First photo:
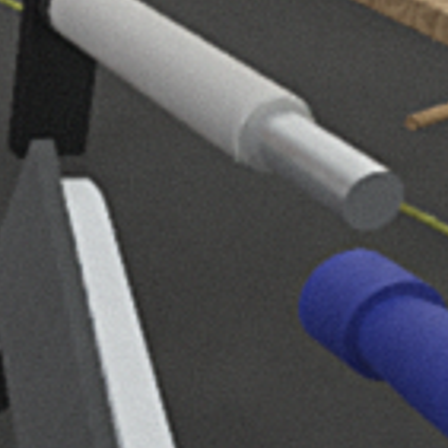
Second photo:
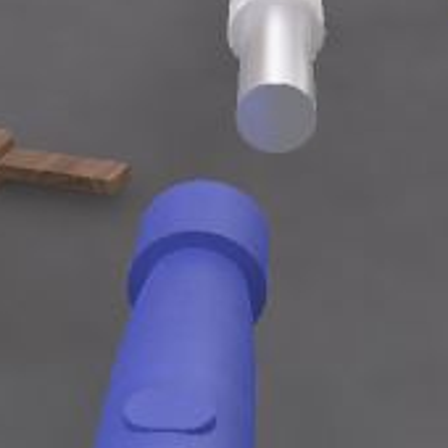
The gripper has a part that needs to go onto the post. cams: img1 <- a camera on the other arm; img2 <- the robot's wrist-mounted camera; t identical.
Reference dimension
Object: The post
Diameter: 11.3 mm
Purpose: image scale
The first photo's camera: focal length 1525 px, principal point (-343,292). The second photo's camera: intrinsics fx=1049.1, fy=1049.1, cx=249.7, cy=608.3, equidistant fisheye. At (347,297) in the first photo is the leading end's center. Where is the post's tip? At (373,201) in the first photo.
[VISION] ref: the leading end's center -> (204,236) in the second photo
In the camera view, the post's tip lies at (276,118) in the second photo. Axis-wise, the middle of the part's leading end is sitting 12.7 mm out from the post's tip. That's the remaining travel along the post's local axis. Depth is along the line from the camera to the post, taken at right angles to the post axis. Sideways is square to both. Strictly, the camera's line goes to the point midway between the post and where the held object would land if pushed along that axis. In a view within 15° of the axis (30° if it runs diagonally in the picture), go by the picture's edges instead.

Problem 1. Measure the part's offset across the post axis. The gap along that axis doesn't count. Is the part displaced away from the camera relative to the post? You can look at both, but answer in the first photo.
No

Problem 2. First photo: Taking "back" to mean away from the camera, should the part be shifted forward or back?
back

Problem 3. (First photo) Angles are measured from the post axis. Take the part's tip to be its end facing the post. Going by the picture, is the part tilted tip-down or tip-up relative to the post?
tip-down
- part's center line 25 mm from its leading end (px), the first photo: (435,360)
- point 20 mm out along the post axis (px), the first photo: (443,247)
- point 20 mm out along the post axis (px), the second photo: (276,186)
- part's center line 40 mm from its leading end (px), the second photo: (179,419)
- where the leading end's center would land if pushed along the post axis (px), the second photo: (209,191)
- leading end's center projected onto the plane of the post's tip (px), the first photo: (307,266)
